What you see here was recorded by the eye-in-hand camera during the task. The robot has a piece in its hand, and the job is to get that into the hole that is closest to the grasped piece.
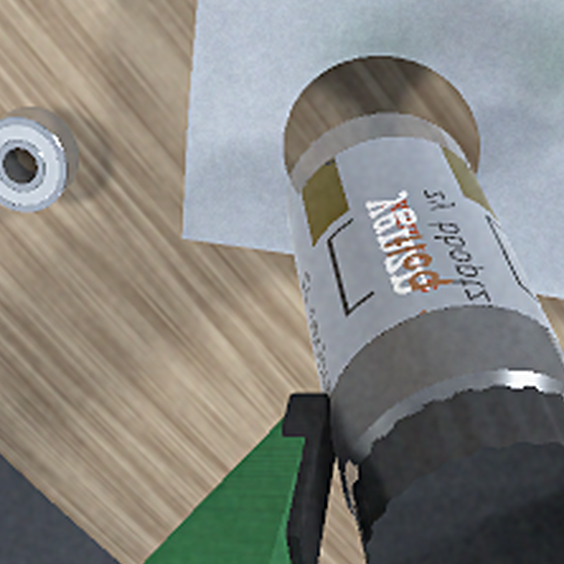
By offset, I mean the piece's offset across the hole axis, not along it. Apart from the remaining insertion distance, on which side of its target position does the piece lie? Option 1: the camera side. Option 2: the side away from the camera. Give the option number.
2

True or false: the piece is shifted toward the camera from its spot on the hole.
False

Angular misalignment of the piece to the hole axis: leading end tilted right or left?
left

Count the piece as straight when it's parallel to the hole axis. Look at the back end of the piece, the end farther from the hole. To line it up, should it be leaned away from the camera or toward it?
Toward it

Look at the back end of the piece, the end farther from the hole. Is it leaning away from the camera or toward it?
Away

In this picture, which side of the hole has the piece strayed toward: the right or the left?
It has strayed toward the right.

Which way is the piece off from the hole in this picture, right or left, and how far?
Right, 1.7 mm

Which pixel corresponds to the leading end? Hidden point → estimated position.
[377, 192]

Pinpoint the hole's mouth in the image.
[380, 150]

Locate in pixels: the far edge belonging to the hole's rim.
[360, 236]

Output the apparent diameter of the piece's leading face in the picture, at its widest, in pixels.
170 px

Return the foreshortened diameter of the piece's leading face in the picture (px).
140 px

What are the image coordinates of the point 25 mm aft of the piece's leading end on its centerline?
[398, 252]

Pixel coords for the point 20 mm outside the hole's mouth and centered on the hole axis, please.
[373, 180]

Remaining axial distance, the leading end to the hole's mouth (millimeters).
15.1 mm

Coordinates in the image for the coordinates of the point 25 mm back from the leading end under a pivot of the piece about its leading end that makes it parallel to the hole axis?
[367, 237]

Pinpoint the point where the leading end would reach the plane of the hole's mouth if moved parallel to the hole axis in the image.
[383, 168]
